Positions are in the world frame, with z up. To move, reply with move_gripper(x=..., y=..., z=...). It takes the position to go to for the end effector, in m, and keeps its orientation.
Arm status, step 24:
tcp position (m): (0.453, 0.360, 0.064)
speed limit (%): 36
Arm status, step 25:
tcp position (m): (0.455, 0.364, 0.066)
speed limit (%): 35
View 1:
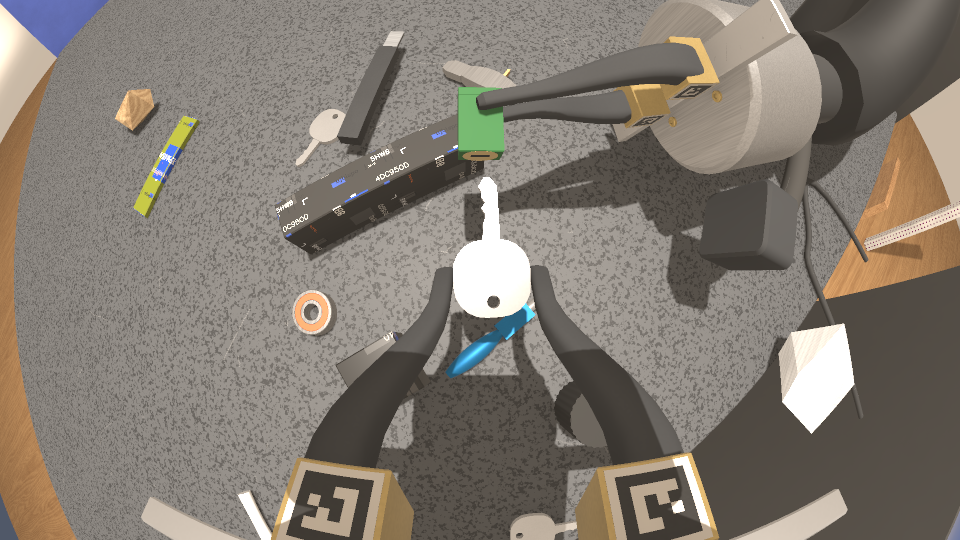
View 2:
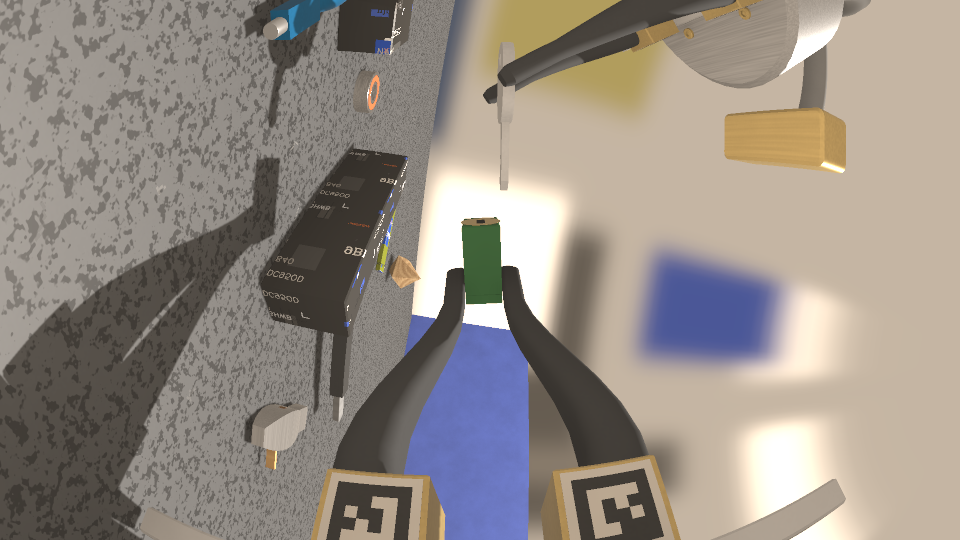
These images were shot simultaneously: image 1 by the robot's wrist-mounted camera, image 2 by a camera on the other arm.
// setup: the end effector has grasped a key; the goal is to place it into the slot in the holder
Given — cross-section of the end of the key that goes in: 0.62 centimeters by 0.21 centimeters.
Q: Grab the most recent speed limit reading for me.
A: 35%
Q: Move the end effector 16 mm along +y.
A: move_gripper(x=0.455, y=0.380, z=0.066)
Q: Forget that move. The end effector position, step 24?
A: (0.453, 0.360, 0.064)
